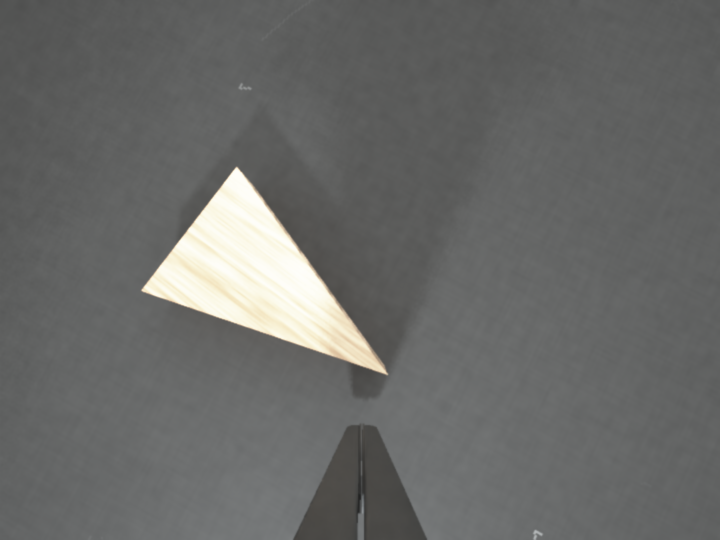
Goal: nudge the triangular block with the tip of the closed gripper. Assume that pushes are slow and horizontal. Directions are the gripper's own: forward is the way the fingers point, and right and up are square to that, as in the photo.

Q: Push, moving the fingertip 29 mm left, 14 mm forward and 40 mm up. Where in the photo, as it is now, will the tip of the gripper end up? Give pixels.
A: (276, 301)

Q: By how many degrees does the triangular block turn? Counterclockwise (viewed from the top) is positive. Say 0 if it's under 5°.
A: 15
